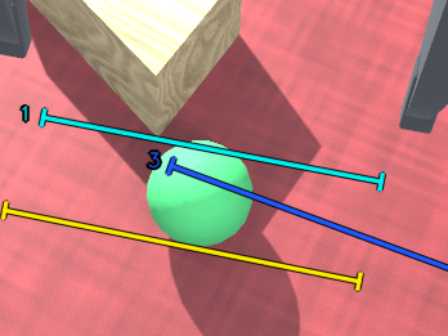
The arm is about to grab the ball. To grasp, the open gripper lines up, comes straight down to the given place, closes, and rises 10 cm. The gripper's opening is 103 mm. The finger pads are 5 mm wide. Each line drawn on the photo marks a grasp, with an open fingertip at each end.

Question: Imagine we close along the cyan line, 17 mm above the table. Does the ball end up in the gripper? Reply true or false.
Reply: false
